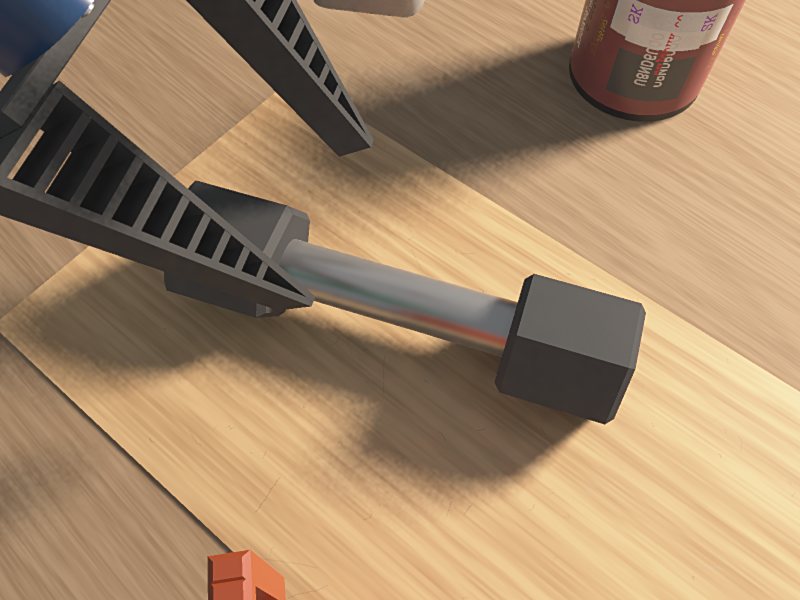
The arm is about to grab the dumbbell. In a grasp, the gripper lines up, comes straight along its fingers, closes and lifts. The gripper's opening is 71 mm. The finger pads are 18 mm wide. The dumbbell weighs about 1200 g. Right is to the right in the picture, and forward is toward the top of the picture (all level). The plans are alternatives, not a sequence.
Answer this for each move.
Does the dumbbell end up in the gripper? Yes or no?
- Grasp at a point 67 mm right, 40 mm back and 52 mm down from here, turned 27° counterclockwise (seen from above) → No
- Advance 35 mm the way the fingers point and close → No
